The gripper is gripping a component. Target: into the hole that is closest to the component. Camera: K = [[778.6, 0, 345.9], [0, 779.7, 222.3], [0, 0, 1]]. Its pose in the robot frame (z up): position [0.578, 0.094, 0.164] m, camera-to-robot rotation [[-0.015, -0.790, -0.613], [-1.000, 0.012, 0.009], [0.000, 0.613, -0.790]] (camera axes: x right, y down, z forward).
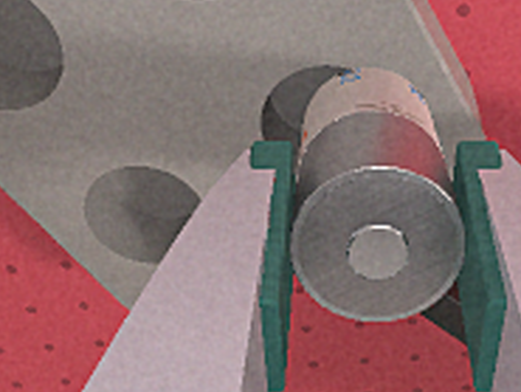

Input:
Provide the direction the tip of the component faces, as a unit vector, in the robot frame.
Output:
[-0.19, 0.01, -0.98]
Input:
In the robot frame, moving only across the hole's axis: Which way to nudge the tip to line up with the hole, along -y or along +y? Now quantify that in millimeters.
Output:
+y, 8 mm
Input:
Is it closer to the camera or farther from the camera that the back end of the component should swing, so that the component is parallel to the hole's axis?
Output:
Farther
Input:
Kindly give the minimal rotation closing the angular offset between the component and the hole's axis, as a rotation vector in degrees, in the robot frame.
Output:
[-1, -11, 0]
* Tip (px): (367, 129)
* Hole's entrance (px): (327, 126)
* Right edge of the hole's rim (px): (393, 126)
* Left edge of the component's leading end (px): (303, 130)
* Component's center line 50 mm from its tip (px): (378, 249)
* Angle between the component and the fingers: 11.9°
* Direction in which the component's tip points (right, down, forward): [-0.01, -0.46, 0.89]
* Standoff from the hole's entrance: 2 mm
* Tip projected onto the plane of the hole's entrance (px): (367, 123)
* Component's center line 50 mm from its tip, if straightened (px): (374, 300)
